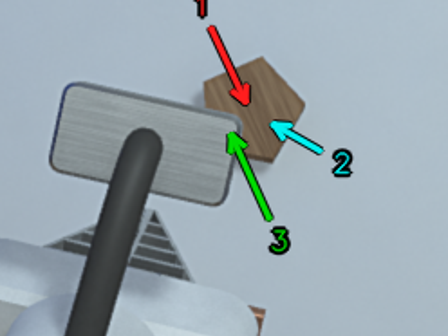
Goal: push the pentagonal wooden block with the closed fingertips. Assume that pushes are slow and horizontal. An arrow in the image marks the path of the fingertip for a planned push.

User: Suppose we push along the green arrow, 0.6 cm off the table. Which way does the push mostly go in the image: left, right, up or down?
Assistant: up

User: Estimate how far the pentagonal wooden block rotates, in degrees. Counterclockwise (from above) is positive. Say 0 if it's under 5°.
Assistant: -14
